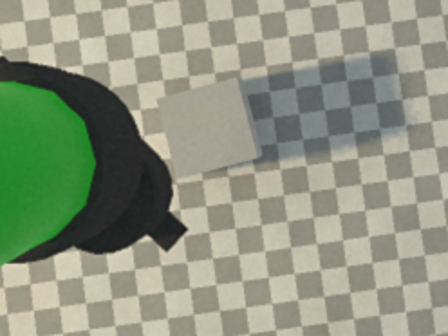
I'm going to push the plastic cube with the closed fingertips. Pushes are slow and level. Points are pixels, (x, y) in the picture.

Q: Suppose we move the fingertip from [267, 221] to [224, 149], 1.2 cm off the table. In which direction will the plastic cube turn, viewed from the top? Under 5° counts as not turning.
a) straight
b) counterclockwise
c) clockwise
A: a
